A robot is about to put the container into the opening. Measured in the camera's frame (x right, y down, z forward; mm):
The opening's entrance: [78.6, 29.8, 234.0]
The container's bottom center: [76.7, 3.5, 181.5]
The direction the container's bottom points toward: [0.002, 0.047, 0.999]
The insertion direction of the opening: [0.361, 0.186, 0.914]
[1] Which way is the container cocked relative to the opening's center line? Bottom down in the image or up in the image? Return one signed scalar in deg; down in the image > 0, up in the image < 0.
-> -9

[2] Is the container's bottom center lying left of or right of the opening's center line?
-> right

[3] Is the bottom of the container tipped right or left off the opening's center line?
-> left

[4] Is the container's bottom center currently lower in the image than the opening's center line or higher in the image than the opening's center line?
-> higher
